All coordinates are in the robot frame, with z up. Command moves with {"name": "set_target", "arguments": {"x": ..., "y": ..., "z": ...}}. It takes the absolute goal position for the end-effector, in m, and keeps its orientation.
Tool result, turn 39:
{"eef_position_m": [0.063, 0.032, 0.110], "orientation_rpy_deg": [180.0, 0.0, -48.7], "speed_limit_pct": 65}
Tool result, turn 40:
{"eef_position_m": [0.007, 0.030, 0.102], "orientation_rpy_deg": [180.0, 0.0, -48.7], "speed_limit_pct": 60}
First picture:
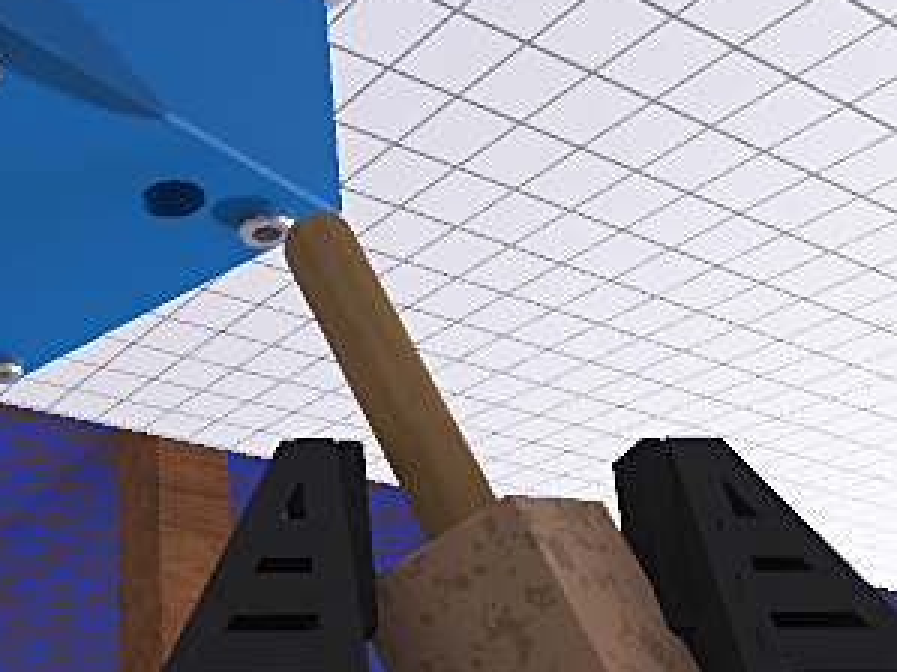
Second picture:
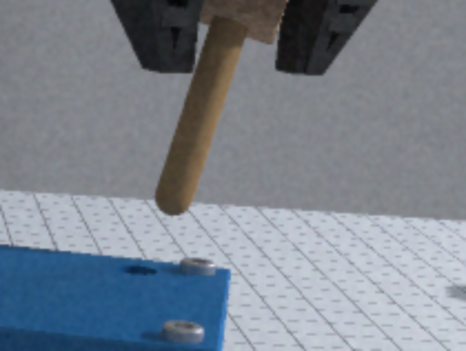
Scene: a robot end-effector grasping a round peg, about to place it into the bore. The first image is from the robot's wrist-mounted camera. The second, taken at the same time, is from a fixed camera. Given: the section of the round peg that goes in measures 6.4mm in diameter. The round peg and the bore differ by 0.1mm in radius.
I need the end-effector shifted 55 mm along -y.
{"name": "set_target", "arguments": {"x": 0.007, "y": -0.025, "z": 0.102}}
